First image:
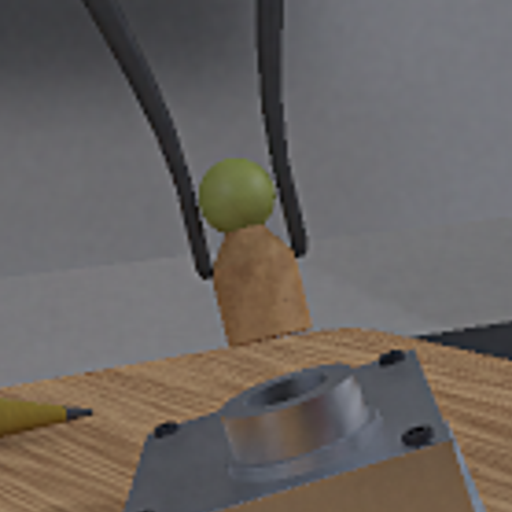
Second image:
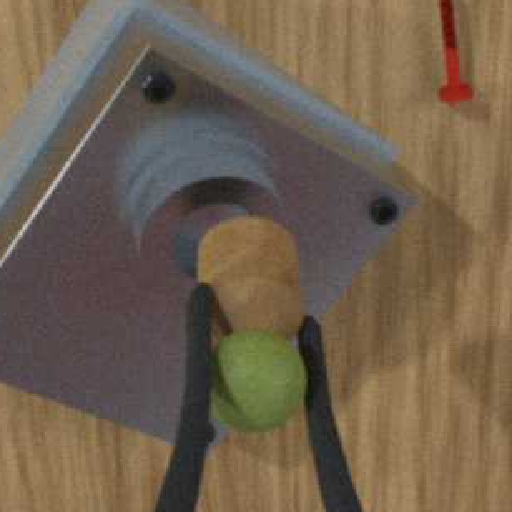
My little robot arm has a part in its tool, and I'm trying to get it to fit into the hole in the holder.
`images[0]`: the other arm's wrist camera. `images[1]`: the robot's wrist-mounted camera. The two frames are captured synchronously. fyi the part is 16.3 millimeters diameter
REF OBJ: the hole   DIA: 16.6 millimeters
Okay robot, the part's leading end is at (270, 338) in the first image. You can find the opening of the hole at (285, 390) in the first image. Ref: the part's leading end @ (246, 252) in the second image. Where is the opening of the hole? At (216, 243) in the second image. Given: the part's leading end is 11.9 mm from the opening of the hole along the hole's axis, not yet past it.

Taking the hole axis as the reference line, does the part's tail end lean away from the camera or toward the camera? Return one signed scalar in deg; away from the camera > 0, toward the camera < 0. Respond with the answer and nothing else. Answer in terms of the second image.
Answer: 3.5
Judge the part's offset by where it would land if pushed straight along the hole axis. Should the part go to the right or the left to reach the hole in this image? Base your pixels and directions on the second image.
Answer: The left
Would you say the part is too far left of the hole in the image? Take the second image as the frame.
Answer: No
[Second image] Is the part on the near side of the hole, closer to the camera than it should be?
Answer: Yes
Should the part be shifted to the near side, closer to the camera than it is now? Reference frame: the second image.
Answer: No
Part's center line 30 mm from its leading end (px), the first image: (233, 183)
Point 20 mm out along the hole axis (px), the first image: (253, 294)
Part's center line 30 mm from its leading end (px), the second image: (255, 393)
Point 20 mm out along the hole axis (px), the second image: (240, 311)
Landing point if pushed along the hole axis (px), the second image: (232, 214)
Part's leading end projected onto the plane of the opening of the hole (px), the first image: (290, 396)
